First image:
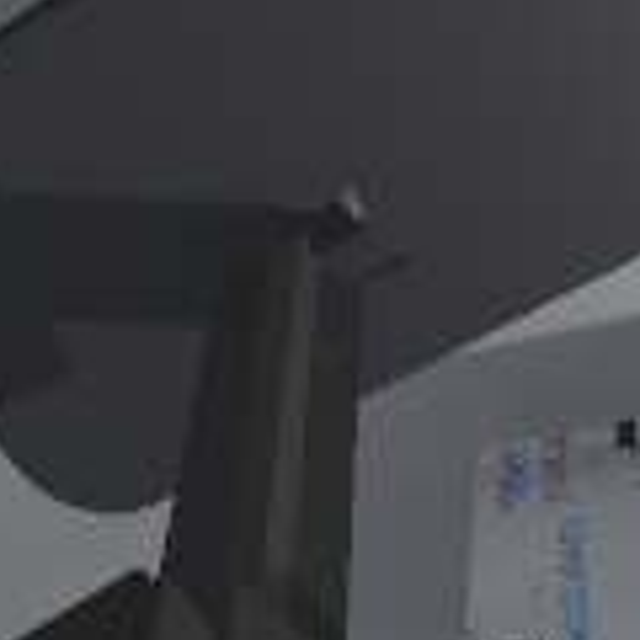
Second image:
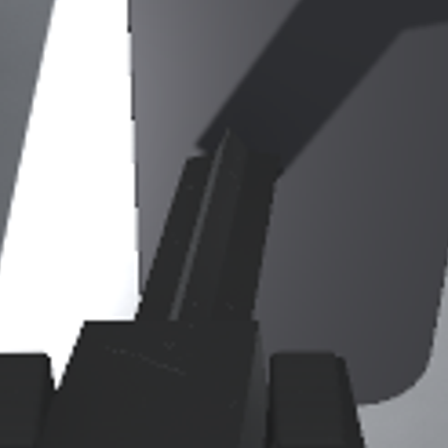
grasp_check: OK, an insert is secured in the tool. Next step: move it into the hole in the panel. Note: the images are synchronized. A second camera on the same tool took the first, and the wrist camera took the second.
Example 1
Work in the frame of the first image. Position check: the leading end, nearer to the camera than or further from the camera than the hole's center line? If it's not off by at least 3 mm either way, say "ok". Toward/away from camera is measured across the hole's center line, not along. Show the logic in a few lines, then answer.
The first image: leading end at (289, 286), hole at (327, 254)
The second image: leading end at (235, 168), hole at (234, 184)
Let g be the gap along the axis, d the offset away from the first image's camera, and s the offset to the right in the first image
s ≈ -3.4 mm
In the first image it looks 5.1 mm out along the axis: 0.5 g + 0.87 d + 0.02 s = 5.1
In the second image it looks -3.0 mm out along the axis: 0.51 g - 0.69 d + 0.51 s = -3.0
Solving: g = 3.1 mm, d = 4.1 mm
Answer: Further
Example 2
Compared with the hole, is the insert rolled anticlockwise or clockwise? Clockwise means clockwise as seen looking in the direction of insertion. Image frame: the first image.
Anticlockwise
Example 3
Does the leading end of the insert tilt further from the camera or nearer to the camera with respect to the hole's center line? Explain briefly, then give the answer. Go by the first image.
Leading end at (289, 286)
50 mm back along its center line: (247, 614)
If it were straight, that would be at (200, 561)
The difference has a component of 38.9 px further from the camera
At about 8.66 px/mm, that's 38.9 / 8.66 = 4.5 mm
Its tail end leans asin(4.5 / 50) = 5° that way, so its leading end points nearer to the camera
Answer: Nearer
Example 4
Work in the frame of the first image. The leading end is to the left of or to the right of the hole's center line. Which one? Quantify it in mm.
Left, 3.4 mm
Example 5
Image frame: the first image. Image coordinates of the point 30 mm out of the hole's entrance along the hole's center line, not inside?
(287, 392)
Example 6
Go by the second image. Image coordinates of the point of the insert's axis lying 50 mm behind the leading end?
(194, 334)
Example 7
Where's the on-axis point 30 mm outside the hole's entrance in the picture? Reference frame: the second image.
(238, 274)
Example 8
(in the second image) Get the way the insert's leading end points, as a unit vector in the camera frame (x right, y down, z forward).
[0.14, -0.58, 0.80]
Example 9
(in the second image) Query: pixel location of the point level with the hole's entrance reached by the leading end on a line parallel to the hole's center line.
(234, 160)
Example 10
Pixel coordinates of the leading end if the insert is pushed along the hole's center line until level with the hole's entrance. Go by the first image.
(292, 274)
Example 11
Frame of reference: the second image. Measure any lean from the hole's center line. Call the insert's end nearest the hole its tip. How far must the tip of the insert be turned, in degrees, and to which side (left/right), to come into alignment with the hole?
8 degrees, left
